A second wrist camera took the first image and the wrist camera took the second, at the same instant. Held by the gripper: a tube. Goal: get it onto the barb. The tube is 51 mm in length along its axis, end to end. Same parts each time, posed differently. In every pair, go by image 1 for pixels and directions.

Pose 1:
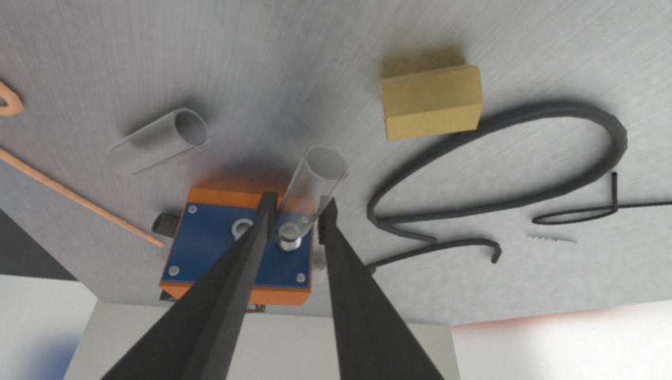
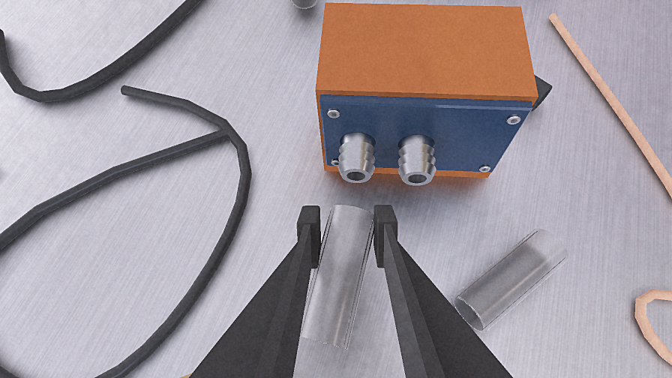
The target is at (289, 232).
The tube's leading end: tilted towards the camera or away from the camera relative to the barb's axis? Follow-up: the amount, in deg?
6° towards
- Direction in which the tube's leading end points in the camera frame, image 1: [-0.39, 0.56, 0.73]
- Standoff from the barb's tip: 18.5 mm

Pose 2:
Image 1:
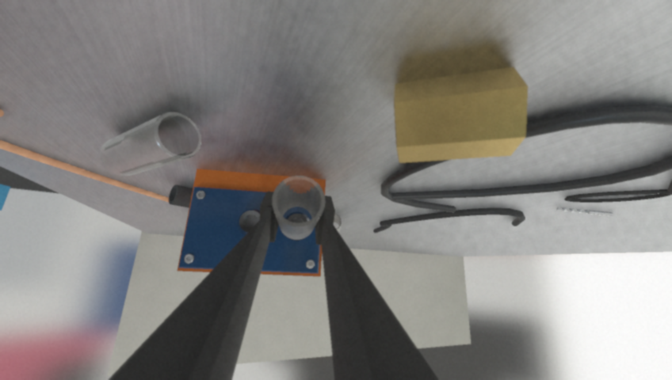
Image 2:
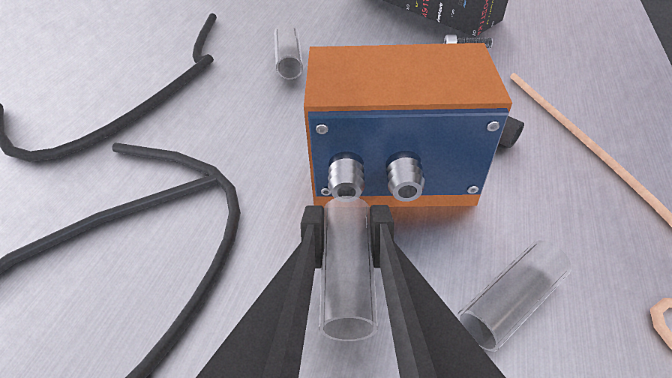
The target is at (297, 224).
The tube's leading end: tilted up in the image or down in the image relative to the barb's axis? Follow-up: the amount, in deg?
0°
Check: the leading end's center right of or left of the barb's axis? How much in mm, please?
0.1 mm left
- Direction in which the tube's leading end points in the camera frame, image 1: [-0.14, 0.27, 0.95]
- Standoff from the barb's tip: 10.3 mm

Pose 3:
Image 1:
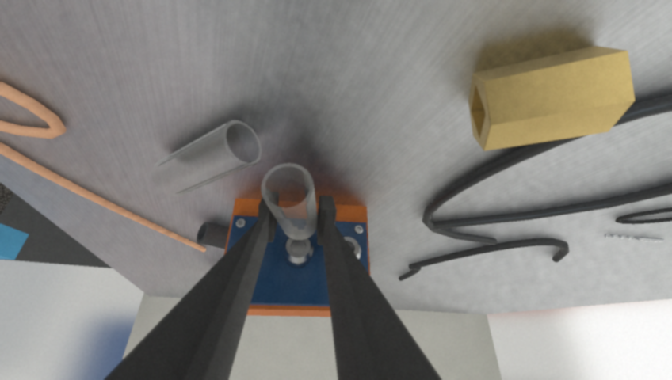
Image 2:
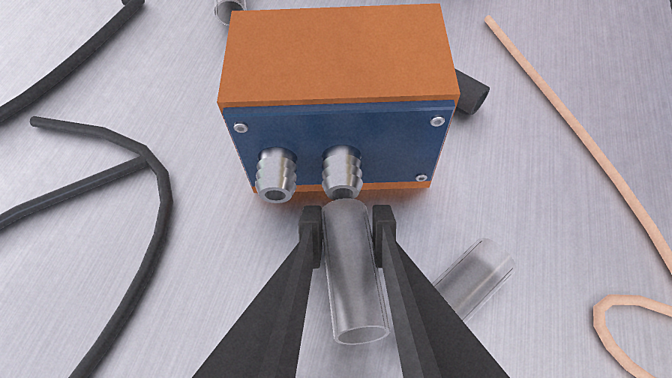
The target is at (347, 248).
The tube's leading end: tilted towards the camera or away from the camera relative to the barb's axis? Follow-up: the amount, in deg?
8° away
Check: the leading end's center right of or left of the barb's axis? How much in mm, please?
28.4 mm left
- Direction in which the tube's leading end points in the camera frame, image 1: [-0.02, 0.38, 0.92]
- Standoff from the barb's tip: 1.6 mm

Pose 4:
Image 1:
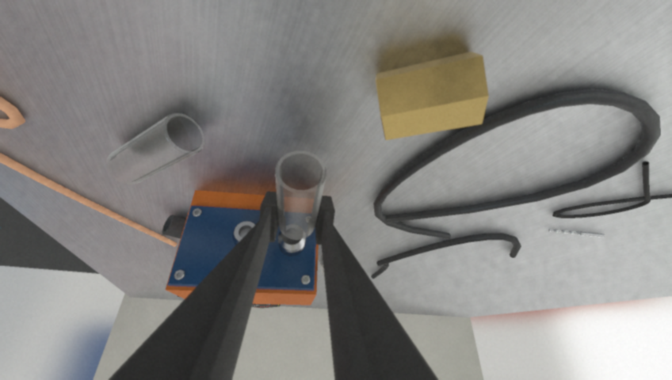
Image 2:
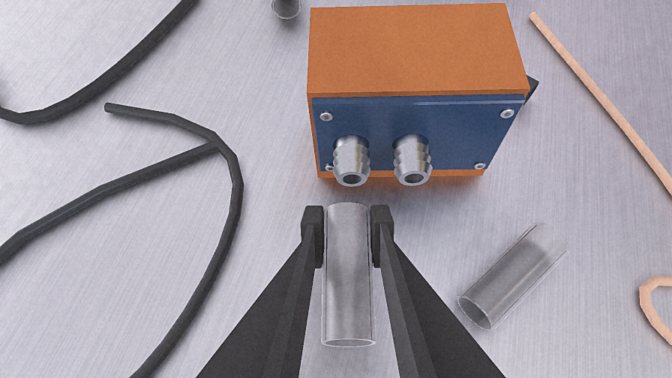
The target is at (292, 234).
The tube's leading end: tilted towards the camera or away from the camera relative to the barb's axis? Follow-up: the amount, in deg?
0°
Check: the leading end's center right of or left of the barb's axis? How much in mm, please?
2.3 mm right
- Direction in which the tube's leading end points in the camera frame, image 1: [-0.15, 0.50, 0.86]
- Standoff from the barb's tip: 14.9 mm

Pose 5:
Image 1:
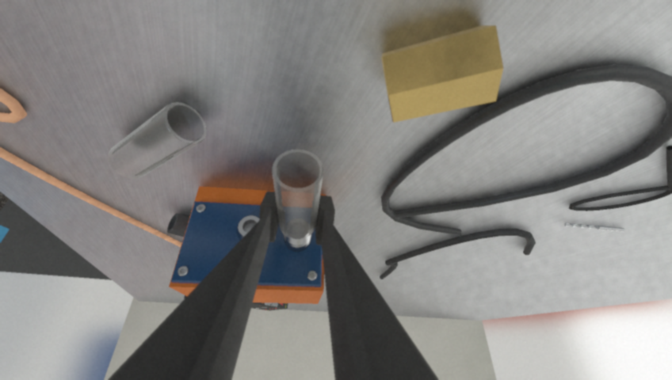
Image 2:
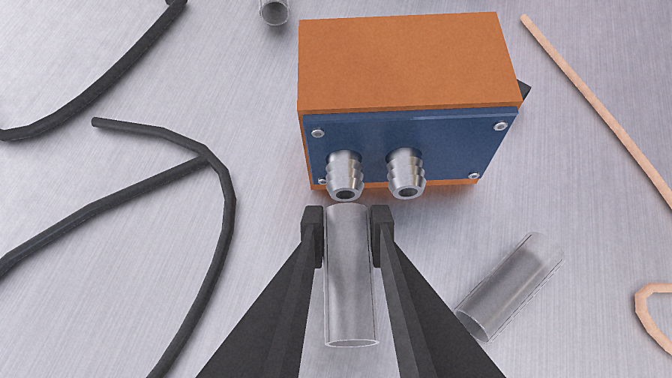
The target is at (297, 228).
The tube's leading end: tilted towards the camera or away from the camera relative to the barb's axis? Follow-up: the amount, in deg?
0°
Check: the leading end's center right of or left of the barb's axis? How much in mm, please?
0.0 mm
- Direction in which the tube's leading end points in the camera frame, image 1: [-0.12, 0.51, 0.85]
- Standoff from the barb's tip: 8.2 mm
